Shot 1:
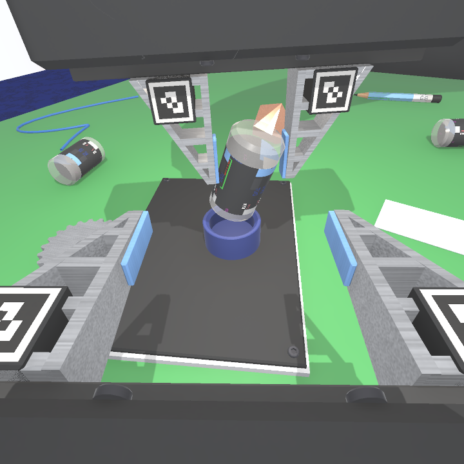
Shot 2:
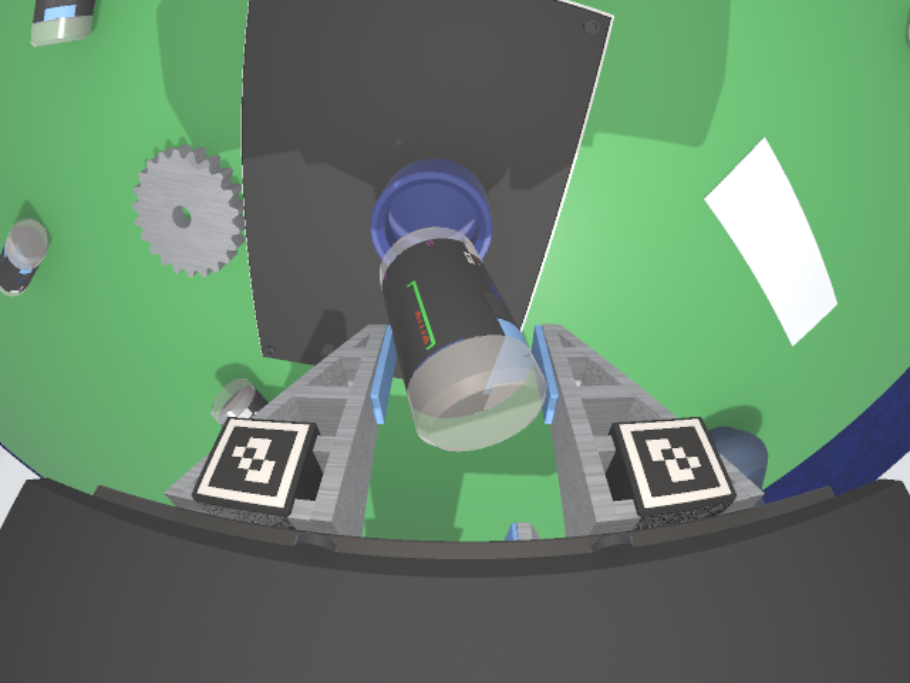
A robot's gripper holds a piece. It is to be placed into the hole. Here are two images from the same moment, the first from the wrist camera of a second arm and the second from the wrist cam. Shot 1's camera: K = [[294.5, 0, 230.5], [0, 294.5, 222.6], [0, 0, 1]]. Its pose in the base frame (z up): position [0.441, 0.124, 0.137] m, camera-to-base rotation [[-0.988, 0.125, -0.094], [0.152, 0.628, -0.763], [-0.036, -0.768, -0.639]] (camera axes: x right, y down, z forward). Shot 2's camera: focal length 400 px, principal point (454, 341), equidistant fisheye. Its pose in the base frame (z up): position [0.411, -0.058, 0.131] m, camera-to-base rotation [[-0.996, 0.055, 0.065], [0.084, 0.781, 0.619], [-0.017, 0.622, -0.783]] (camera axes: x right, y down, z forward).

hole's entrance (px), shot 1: (231, 219)
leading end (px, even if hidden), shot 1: (231, 206)
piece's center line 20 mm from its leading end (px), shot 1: (241, 179)
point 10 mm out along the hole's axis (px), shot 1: (231, 206)
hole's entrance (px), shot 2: (430, 231)
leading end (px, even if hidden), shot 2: (427, 265)
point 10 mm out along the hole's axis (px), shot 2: (428, 245)
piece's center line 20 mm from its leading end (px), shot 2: (447, 317)
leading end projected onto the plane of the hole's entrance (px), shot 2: (431, 244)
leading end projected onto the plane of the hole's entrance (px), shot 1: (232, 223)

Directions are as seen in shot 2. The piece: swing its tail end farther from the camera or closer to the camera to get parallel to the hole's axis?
closer

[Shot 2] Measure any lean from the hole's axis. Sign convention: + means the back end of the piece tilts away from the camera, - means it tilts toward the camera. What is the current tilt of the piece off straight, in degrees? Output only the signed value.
+7

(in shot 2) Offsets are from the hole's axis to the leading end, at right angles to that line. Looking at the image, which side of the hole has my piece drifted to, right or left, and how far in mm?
Right, 0.8 mm

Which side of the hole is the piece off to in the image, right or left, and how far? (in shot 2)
Right, 0.8 mm

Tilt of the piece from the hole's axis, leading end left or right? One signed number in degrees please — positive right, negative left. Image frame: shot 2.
-18

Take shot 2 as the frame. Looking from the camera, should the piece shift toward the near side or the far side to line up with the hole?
Near side

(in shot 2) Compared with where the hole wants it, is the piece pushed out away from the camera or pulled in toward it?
Pushed out

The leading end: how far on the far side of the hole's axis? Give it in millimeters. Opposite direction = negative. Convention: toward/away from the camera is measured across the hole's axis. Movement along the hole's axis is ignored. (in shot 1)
-4.3

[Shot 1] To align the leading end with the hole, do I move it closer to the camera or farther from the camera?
farther
